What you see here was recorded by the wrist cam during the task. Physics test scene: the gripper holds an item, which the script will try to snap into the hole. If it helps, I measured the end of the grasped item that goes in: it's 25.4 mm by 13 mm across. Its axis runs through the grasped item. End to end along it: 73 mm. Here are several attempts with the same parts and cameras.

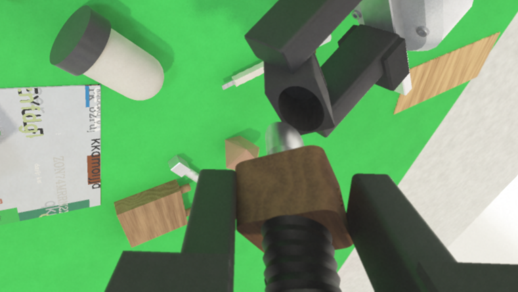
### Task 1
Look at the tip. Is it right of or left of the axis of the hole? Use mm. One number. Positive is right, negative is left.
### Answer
-7
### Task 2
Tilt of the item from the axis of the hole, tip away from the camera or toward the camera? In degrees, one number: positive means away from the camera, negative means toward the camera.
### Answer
1
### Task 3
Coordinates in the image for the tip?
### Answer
(284, 140)

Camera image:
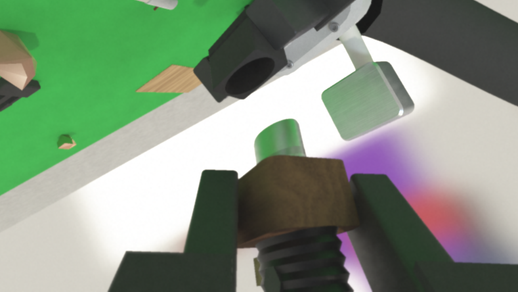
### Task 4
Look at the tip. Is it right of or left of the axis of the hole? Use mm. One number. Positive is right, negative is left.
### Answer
6
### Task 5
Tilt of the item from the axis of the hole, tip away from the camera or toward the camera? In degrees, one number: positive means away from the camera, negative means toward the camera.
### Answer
-1
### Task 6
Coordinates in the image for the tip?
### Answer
(274, 133)

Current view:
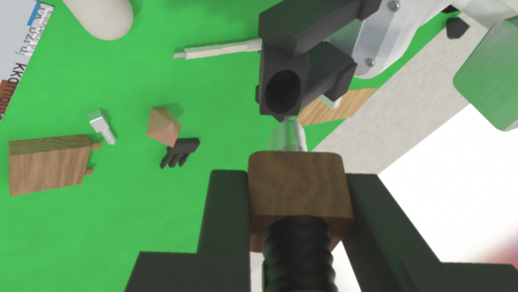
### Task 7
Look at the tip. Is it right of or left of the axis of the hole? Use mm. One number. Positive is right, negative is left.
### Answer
0
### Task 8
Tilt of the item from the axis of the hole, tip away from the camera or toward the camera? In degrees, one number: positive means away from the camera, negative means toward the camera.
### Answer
0
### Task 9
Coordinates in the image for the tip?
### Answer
(286, 139)

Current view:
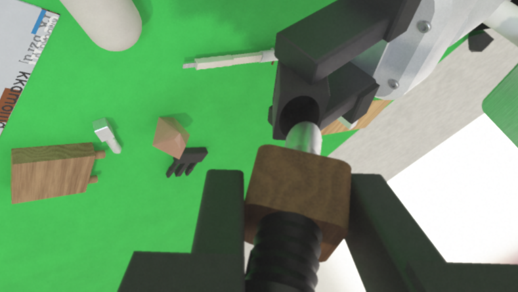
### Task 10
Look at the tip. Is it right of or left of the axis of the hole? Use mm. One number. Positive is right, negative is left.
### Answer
1
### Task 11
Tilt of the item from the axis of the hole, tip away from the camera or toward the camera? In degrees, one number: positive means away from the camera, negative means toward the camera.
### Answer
2
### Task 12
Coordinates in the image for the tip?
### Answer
(303, 141)

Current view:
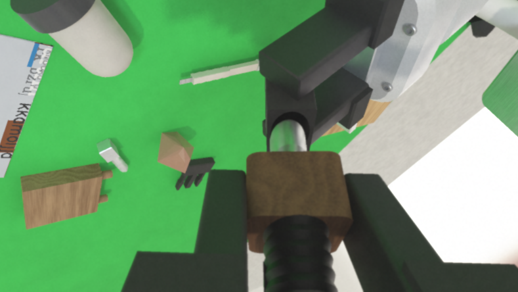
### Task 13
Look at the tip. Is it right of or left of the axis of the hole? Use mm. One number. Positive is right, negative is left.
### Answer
-1
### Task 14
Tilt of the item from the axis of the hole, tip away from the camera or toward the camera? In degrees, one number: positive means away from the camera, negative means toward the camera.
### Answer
0
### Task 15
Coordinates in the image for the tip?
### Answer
(286, 139)

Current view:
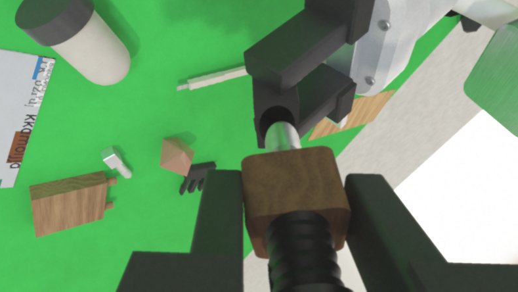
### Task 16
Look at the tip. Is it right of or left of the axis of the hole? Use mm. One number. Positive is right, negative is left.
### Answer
1
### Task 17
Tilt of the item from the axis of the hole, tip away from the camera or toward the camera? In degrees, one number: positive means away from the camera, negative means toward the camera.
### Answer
2
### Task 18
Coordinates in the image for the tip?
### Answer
(281, 141)

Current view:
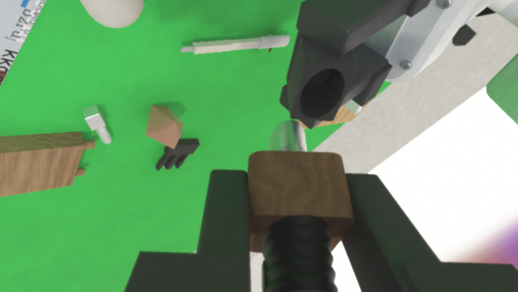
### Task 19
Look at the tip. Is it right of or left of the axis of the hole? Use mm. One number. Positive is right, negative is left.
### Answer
-15
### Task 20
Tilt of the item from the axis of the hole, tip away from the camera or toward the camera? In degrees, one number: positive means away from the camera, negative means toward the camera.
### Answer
0
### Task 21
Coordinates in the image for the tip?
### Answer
(286, 139)

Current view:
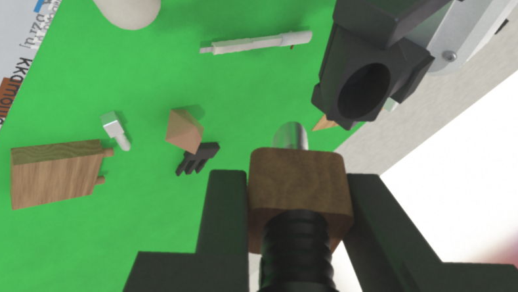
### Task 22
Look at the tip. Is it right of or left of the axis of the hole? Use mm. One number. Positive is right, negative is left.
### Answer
-28
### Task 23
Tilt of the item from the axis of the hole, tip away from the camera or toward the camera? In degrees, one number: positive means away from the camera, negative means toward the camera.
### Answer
5
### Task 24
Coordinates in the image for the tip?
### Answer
(288, 142)
